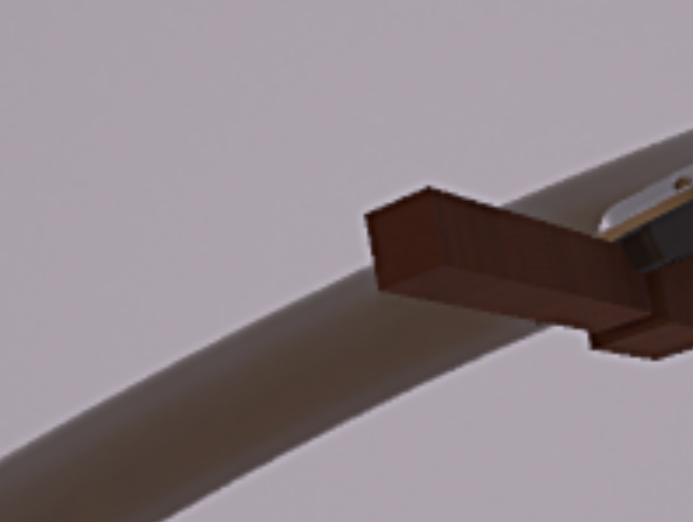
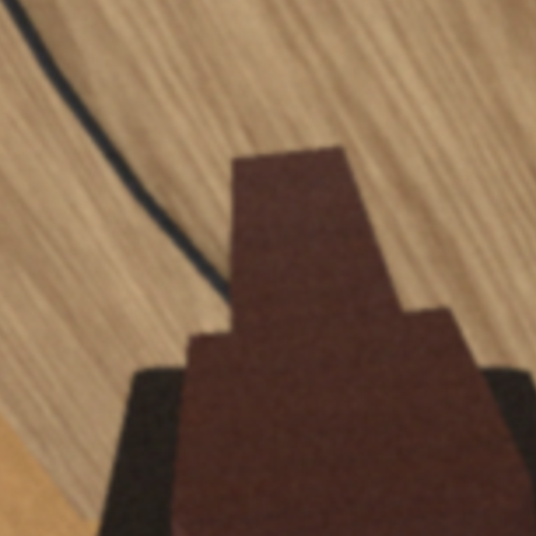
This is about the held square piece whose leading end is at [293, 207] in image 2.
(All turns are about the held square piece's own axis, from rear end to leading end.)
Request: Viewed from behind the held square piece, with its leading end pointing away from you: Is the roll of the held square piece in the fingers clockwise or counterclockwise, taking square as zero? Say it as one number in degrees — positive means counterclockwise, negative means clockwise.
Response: 6
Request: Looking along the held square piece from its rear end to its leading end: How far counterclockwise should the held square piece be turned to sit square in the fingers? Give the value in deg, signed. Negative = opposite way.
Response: -6
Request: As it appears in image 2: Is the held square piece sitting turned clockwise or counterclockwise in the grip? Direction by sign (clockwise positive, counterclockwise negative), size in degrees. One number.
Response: -6
